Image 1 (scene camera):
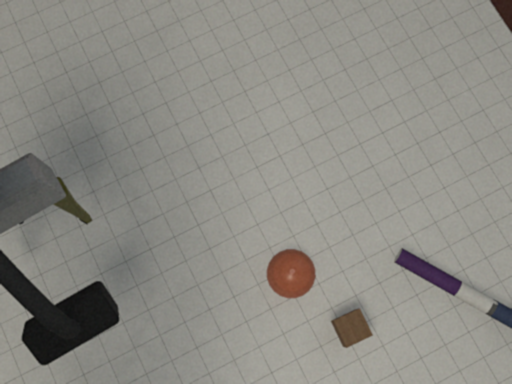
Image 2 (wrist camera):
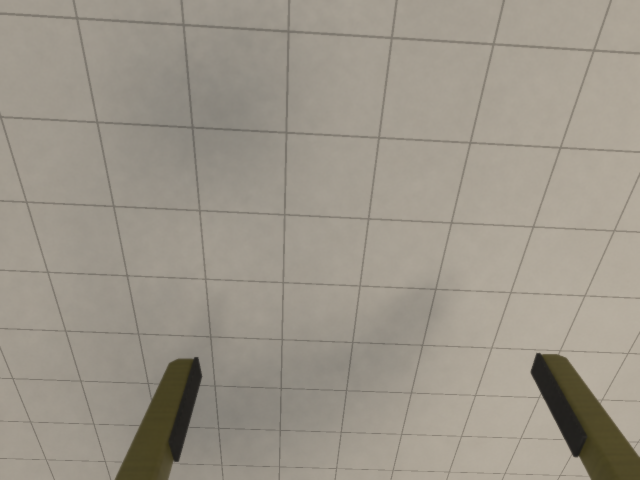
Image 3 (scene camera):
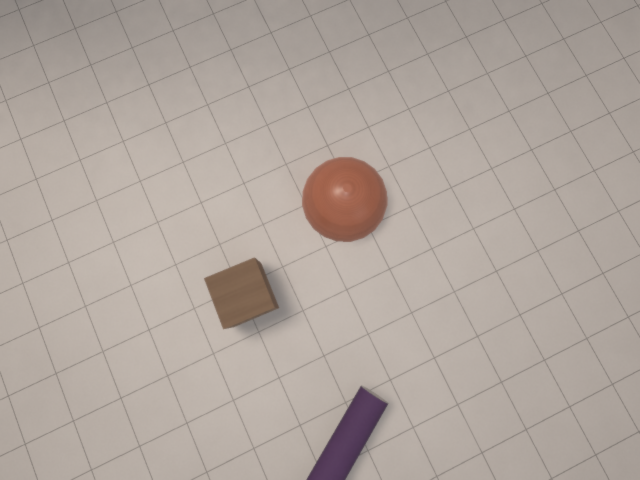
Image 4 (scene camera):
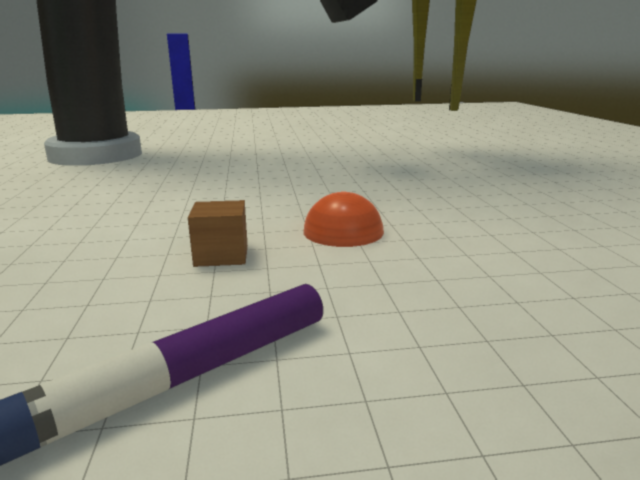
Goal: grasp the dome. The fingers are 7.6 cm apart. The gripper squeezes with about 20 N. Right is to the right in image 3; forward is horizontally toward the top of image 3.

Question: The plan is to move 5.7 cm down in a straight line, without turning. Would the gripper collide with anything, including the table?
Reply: Yes.
